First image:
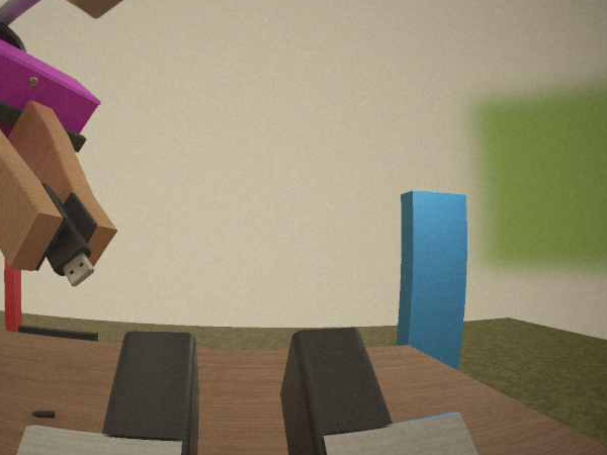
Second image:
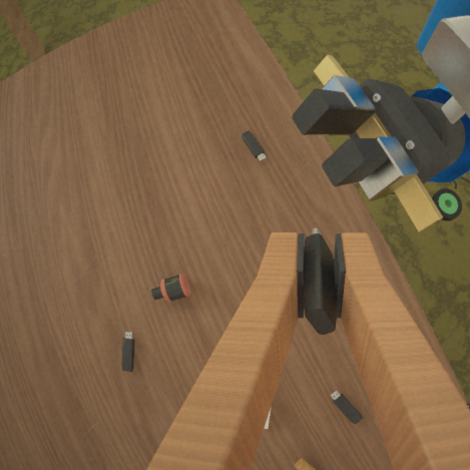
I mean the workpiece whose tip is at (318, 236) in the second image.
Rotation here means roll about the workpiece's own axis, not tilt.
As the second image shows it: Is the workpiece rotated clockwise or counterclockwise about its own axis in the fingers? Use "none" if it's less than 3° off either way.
Counterclockwise

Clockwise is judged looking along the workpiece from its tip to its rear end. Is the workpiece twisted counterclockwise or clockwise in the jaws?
Clockwise
